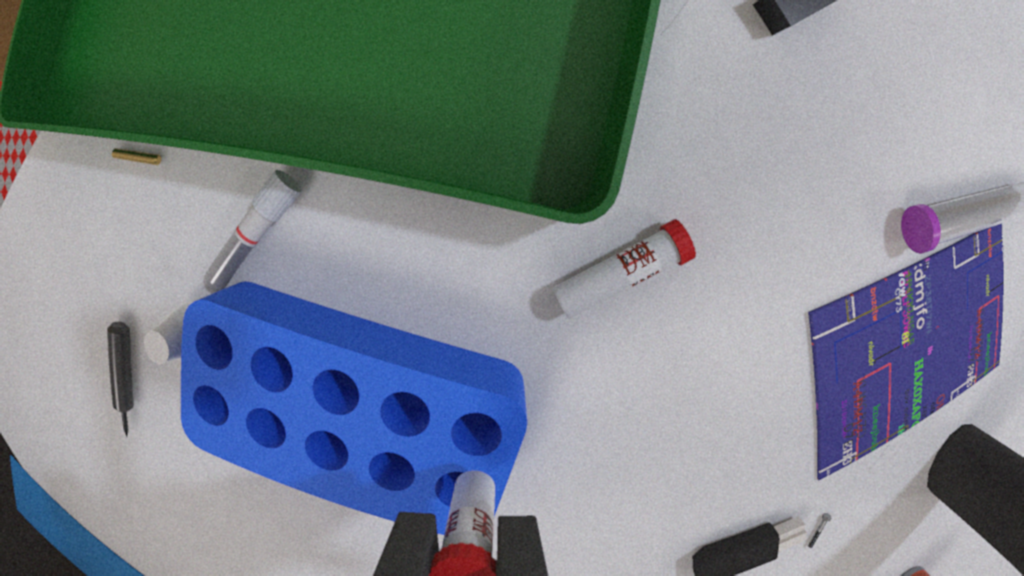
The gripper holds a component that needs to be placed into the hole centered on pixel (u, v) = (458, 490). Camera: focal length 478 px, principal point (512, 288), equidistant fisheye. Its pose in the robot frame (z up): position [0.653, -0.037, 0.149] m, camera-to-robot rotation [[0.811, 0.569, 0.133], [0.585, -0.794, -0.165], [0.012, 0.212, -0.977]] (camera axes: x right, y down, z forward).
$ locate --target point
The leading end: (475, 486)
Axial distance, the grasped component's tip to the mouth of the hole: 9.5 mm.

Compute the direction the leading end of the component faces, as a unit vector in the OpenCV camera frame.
[-0.01, -0.06, 1.00]
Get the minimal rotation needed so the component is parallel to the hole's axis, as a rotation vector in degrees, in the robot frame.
[7, 5, 0]
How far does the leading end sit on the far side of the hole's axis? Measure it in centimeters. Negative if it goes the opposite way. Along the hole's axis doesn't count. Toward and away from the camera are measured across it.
-0.94
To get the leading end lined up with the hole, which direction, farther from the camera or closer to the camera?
Farther
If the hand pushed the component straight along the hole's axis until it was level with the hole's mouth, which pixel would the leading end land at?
(476, 468)
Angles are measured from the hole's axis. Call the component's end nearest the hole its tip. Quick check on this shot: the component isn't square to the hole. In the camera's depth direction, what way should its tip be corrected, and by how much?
Toward the camera, 9°
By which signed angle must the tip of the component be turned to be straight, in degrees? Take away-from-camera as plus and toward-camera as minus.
-9°
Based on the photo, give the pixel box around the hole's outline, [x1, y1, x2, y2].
[434, 471, 482, 508]
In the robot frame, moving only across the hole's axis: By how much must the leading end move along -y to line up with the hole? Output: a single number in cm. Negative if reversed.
1.05
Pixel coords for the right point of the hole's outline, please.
(482, 493)
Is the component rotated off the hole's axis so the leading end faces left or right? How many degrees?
1 deg right
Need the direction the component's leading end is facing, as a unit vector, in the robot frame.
[0.09, -0.12, -0.99]
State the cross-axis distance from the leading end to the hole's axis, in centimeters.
1.05
